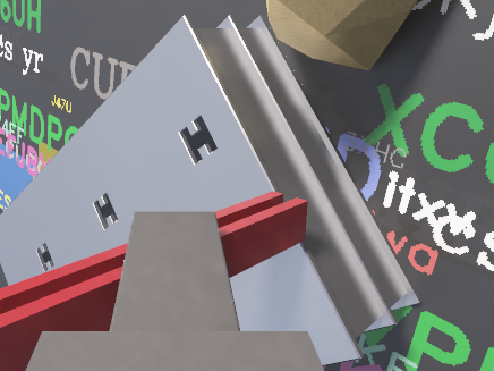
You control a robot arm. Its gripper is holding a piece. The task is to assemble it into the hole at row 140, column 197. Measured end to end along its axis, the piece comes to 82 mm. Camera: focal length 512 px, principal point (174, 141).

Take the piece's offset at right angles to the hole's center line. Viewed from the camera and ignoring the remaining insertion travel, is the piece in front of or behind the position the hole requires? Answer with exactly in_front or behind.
in_front

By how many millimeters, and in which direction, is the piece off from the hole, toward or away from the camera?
23.4 mm toward the camera

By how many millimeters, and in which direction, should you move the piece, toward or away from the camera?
23.4 mm away from the camera

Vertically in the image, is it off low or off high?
Low

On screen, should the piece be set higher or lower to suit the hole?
higher

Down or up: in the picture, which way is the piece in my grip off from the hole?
down

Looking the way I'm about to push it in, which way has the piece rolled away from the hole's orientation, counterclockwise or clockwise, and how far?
Clockwise, 37°.
